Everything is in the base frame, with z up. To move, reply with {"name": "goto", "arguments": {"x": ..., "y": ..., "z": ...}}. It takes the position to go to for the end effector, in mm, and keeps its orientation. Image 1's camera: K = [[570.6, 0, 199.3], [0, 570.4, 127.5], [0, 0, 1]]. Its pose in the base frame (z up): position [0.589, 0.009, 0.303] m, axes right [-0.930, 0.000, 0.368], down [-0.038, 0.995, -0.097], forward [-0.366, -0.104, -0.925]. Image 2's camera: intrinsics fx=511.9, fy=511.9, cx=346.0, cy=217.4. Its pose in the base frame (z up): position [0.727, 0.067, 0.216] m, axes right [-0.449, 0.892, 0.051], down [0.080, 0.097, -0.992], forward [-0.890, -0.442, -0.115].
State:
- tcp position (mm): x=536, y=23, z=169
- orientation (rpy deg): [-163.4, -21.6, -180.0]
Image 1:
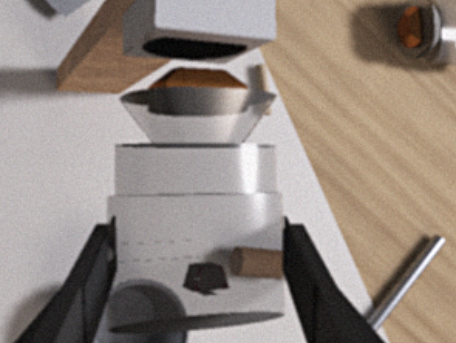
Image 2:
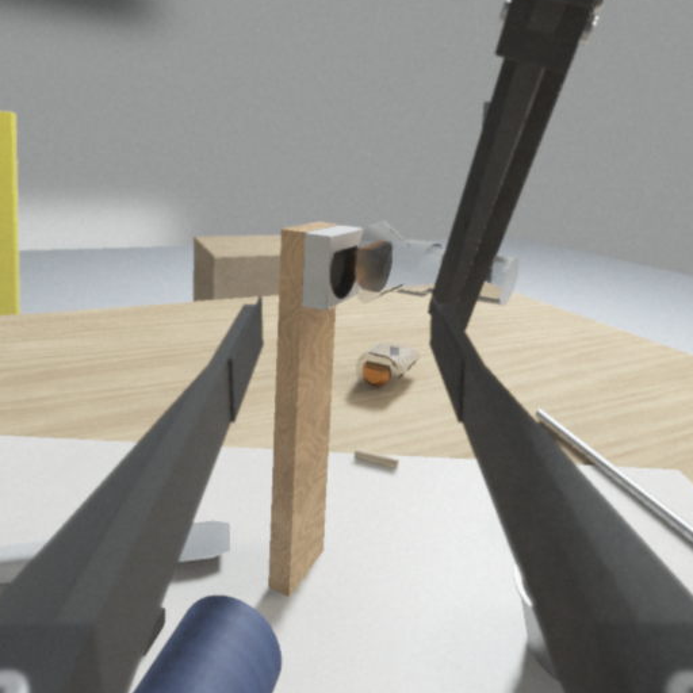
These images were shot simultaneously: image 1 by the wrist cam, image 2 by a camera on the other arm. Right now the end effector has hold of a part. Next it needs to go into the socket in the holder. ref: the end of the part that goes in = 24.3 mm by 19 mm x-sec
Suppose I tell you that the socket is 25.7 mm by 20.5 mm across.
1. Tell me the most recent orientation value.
[-163.4, -21.6, -180.0]
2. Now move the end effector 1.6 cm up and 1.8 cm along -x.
{"name": "goto", "arguments": {"x": 518, "y": 23, "z": 185}}
